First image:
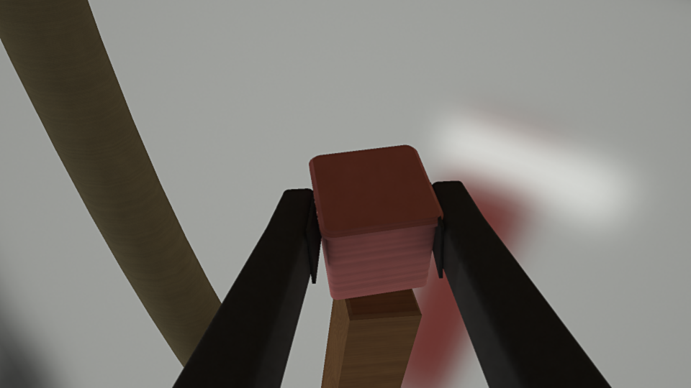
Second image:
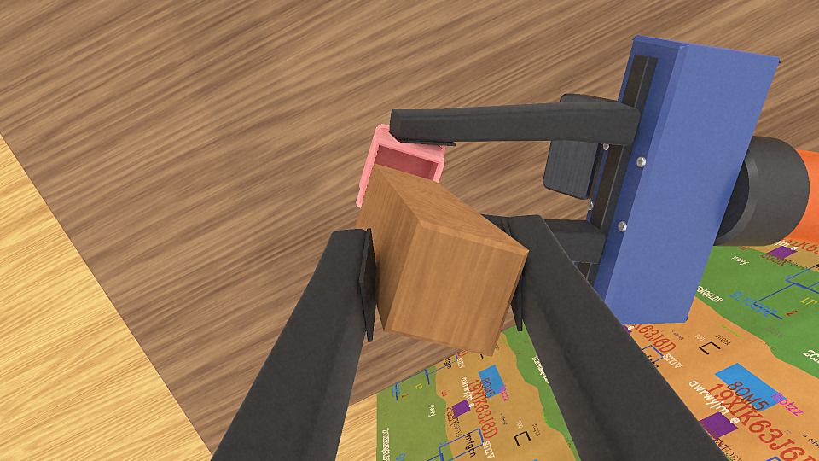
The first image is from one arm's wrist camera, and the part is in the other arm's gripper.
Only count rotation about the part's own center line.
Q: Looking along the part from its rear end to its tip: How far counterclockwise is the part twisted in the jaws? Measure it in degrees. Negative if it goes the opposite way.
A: -22
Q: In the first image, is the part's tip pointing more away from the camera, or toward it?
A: Toward
